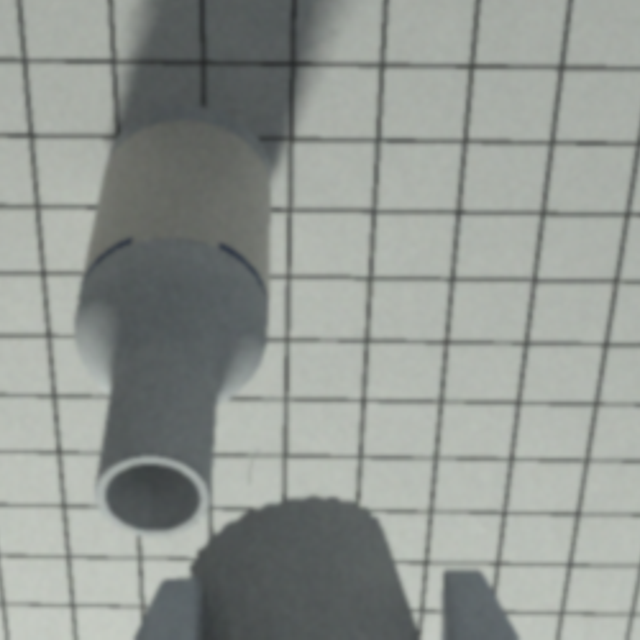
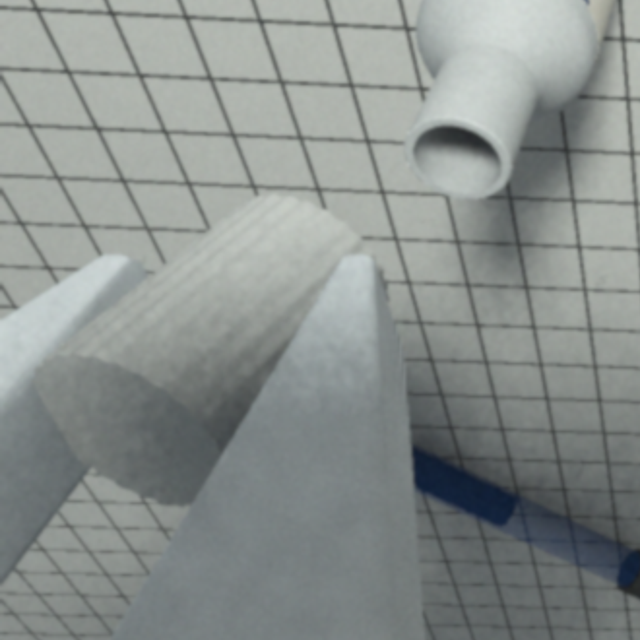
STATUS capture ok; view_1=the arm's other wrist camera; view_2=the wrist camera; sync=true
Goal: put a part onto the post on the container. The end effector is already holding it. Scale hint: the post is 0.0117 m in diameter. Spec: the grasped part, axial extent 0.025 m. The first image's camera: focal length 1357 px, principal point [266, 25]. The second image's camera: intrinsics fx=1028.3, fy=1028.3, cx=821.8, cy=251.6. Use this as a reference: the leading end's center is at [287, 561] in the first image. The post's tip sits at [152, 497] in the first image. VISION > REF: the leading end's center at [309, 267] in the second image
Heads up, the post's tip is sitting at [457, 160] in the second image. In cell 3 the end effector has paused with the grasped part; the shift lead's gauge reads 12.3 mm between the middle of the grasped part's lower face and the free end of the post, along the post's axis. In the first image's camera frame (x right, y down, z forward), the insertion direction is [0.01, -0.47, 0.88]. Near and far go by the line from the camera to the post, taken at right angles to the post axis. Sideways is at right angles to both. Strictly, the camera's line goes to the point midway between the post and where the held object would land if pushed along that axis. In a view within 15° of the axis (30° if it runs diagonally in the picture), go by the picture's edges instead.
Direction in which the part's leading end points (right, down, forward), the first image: [-0.22, -0.55, 0.80]
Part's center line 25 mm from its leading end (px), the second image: [131, 433]
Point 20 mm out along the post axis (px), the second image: [405, 284]
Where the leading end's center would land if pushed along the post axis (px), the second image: [348, 194]
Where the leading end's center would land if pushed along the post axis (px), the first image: [287, 458]
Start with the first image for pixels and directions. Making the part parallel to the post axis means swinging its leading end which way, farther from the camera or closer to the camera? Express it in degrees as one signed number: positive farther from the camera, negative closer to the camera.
5
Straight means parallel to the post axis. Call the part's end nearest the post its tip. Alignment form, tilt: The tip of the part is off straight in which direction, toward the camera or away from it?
The tip is off straight by 5° toward the camera.
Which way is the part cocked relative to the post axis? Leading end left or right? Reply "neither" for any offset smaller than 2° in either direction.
Left
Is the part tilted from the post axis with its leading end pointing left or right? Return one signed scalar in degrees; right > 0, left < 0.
-14
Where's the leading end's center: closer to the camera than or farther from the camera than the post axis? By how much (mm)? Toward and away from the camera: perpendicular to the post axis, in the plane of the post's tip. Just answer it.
Closer, 6.4 mm
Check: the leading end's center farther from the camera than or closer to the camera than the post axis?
Closer
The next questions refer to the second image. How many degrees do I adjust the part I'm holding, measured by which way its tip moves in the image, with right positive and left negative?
-15°
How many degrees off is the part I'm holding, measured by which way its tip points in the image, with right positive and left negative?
15°
